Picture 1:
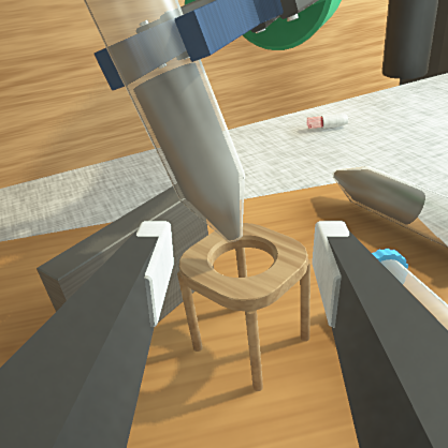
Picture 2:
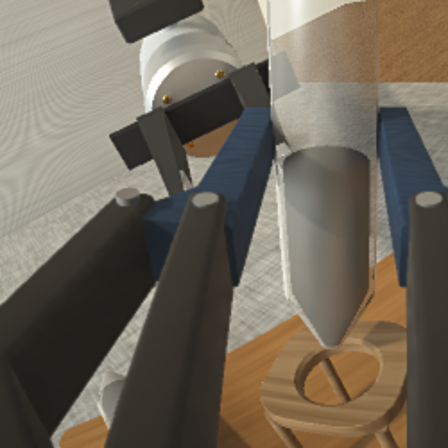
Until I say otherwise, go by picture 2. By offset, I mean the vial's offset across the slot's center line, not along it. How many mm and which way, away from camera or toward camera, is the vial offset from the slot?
3 mm away from the camera.

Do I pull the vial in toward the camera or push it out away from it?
Pull it in toward the camera, 3 mm.

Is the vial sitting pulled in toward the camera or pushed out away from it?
Pushed out away from the camera, 3 mm.

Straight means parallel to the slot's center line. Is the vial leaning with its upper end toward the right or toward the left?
Its upper end is leaning toward the right.

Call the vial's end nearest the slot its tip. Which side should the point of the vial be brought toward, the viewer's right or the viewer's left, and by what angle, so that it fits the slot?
The viewer's right, 15.8°

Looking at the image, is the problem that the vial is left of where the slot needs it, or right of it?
It's right of it.

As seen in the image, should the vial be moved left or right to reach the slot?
Left

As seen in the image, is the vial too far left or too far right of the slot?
Too far right
